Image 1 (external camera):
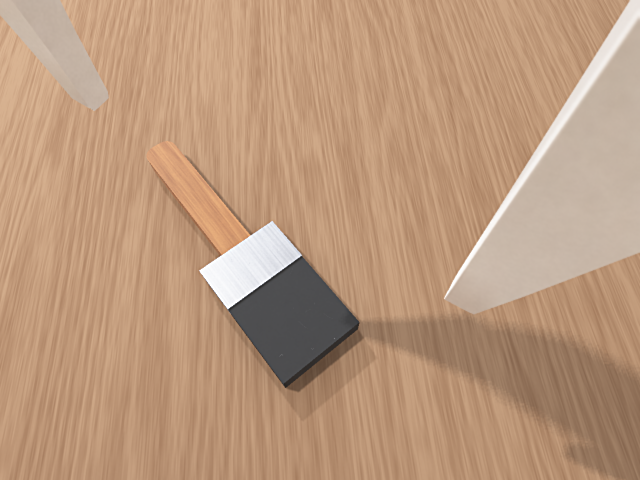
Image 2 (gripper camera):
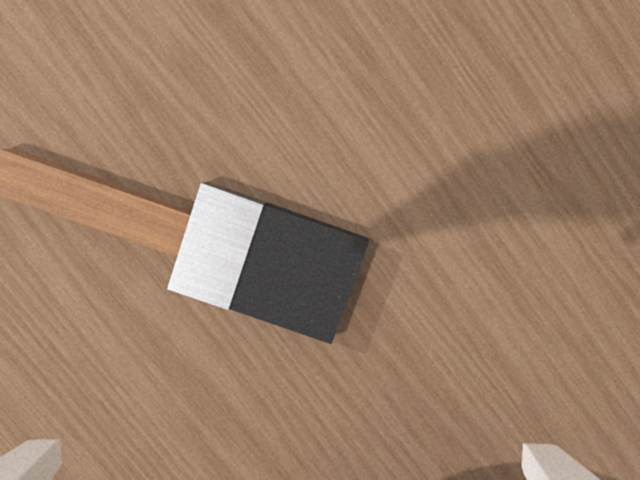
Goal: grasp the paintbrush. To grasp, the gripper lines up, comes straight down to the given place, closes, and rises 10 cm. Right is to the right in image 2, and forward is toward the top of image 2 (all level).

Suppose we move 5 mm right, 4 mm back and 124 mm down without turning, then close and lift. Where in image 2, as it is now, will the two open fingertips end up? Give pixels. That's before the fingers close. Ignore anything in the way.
(209, 308) and (442, 309)

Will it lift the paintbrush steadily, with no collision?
No.

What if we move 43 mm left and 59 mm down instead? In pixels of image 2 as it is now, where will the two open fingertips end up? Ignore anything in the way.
(5, 352) and (316, 353)

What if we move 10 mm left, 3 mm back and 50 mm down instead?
(103, 372) and (432, 374)

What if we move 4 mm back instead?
(62, 469) and (521, 473)

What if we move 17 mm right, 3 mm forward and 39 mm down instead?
(190, 369) and (545, 371)

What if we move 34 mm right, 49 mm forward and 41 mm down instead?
(249, 194) and (620, 193)

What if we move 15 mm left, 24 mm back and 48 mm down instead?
(87, 445) and (413, 448)
